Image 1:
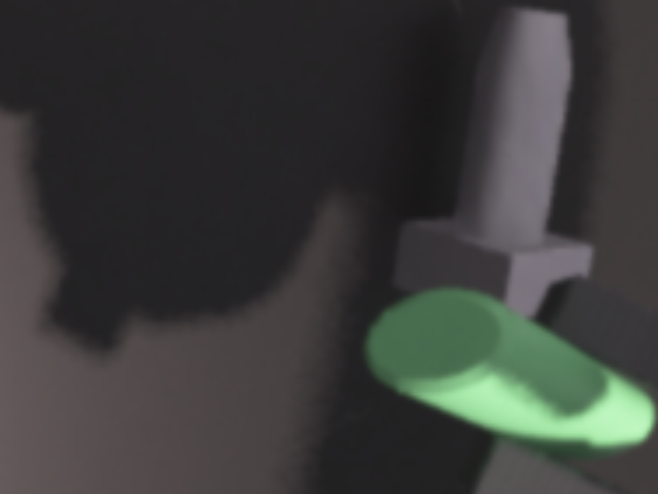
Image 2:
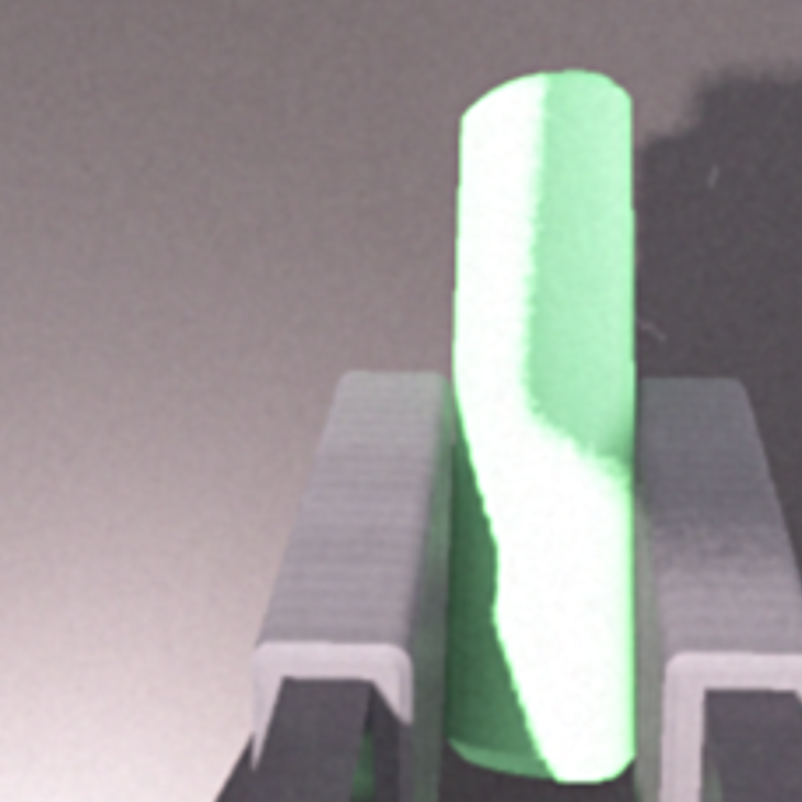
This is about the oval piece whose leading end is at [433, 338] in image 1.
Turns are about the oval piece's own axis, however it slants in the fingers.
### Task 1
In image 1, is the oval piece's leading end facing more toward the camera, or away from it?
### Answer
toward
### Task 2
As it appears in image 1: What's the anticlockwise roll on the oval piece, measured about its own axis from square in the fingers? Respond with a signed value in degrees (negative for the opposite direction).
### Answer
27
